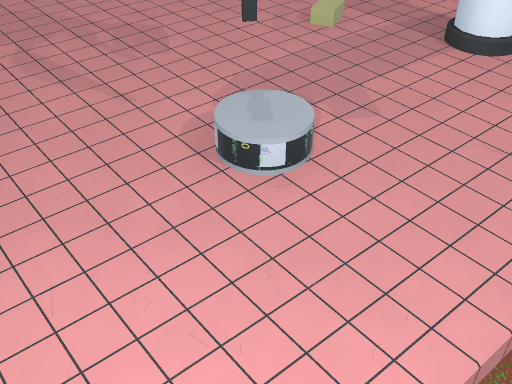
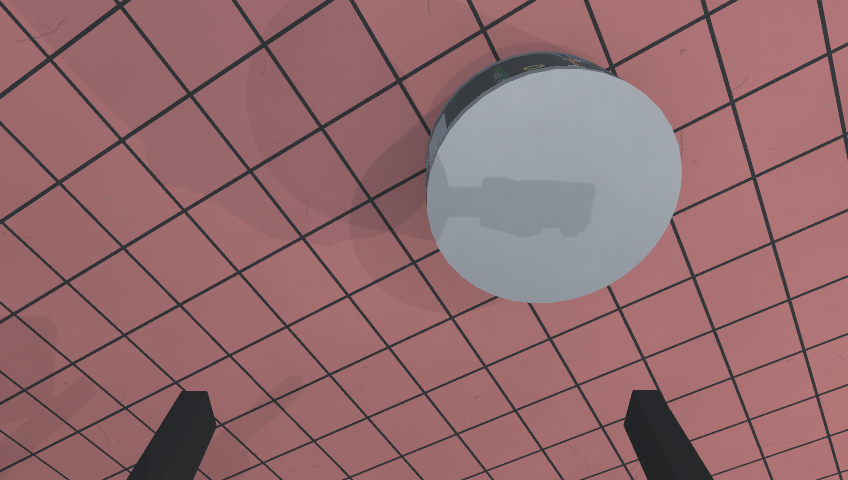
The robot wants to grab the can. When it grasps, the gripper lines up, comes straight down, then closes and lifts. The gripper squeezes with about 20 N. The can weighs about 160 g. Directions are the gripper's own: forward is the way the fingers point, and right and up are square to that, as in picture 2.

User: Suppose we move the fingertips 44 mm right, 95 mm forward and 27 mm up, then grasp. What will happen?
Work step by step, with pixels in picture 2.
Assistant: Open fingertips: (422, 144) and (672, 144)
Their height above the table: 21 mm
Way in: clear.
The fingers overlap it by 14 mm from their tips.
Width at the pads: 82 mm
Once gripped, the pads press on it about 10° from head-on.
Weight: about 160 g
Center of mass: (541, 180), 14 mm horizontally from the middle of where it's gripped
The pads can hold that.
Answer: It's held firmly, and lifts cleanly.

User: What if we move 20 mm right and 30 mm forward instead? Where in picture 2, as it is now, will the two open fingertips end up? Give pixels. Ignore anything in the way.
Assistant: (328, 322) and (662, 321)

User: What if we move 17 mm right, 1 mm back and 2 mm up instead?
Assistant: (289, 405) and (711, 404)

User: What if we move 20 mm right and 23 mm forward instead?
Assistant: (325, 339) and (674, 338)
